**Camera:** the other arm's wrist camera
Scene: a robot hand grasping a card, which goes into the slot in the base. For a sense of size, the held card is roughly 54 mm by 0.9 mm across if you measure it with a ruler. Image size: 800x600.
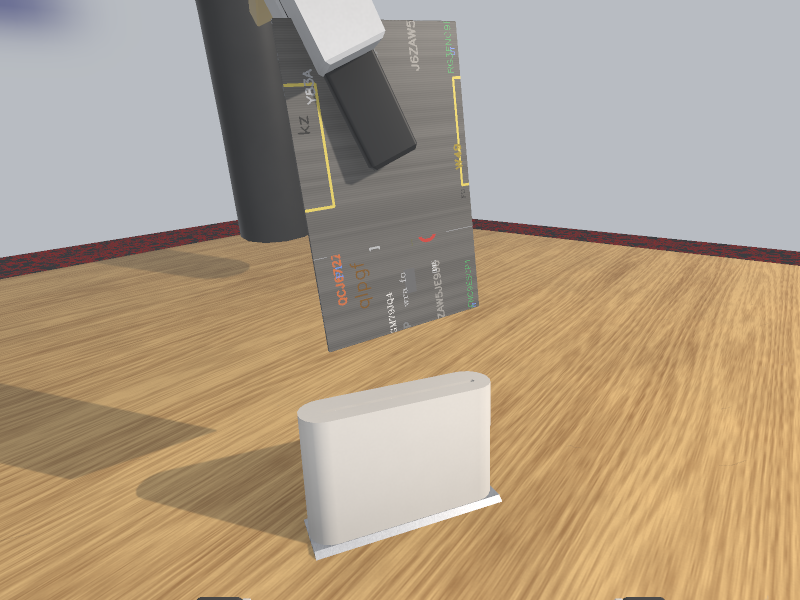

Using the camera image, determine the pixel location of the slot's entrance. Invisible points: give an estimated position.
(401,395)
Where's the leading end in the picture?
(409,327)
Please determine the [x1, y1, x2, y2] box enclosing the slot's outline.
[322, 379, 473, 413]
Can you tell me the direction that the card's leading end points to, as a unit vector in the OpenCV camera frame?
[0.12, 0.95, 0.27]
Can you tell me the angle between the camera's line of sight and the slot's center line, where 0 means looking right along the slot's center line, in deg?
65 degrees
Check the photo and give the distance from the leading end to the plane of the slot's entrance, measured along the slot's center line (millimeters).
25.3 mm
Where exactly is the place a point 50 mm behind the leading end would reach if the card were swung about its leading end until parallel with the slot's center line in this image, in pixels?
(403,159)
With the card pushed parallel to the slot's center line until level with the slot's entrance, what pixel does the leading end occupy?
(412,402)
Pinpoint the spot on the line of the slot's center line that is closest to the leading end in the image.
(398,322)
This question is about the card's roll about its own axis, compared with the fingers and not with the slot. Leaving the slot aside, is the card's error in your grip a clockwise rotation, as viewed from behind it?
No
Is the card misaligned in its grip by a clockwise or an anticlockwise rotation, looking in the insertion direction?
Anticlockwise
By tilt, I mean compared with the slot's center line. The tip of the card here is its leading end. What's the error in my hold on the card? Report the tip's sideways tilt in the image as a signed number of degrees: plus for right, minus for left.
5°
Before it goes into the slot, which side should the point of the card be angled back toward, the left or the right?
It should be angled back toward the left.
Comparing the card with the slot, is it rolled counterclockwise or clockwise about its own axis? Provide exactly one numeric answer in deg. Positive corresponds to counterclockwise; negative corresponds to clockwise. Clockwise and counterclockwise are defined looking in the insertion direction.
8
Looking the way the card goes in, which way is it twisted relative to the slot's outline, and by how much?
Counterclockwise, 8°
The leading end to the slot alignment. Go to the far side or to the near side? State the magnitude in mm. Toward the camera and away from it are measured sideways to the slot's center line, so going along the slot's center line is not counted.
far side, 5.7 mm
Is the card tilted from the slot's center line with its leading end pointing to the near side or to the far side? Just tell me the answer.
far side
